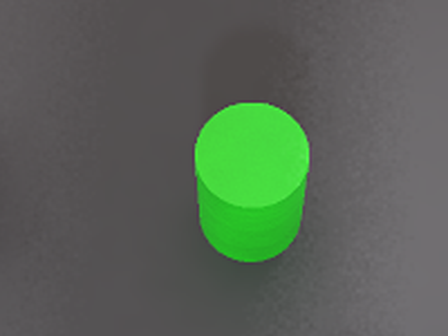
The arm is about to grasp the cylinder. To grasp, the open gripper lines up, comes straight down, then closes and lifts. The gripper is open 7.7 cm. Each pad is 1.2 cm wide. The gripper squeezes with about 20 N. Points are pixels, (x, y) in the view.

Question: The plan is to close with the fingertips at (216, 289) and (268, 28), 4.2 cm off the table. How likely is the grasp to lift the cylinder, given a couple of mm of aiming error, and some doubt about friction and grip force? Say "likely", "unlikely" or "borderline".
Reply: borderline
